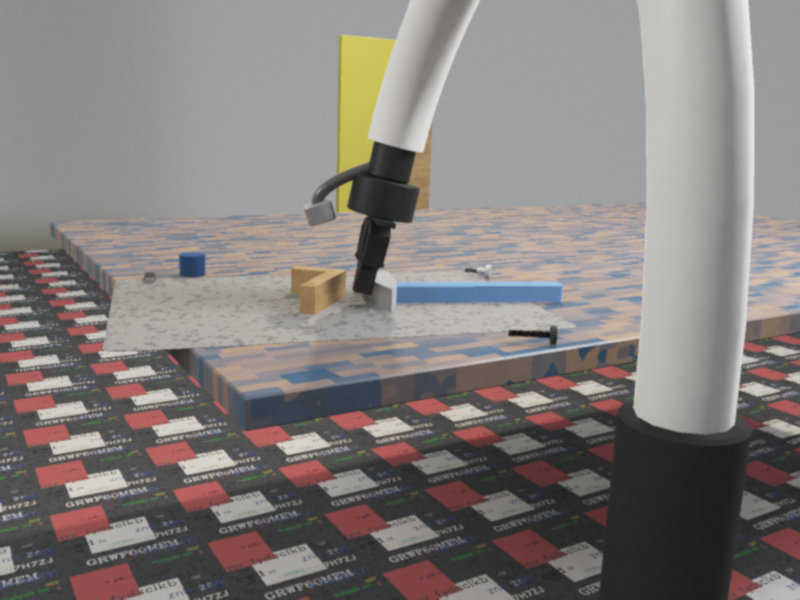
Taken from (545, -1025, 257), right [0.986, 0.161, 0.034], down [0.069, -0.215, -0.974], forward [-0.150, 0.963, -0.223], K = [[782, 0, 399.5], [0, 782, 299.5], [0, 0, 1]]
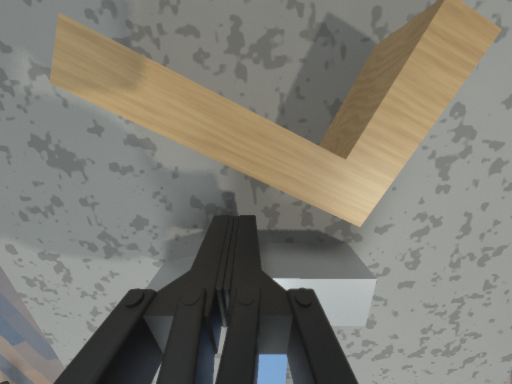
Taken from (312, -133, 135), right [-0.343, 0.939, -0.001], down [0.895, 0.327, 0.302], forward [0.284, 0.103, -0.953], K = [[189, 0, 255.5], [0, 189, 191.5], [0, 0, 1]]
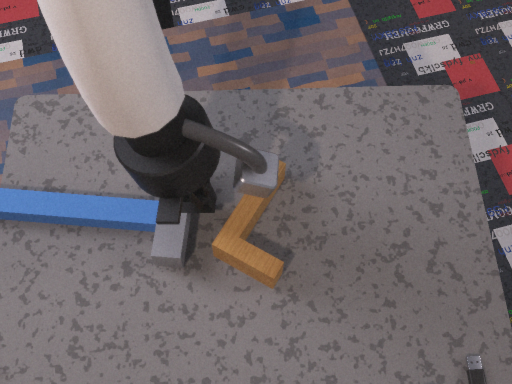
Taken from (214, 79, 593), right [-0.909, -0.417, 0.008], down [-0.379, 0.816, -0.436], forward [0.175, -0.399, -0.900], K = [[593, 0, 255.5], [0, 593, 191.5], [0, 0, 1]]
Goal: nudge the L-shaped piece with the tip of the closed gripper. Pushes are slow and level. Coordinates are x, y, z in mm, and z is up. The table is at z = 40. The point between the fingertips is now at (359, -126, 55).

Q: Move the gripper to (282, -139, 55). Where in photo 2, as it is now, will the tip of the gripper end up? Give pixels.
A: (266, 42)

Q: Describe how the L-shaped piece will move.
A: It slides, and turns clockwise by about 25° (seen from above).
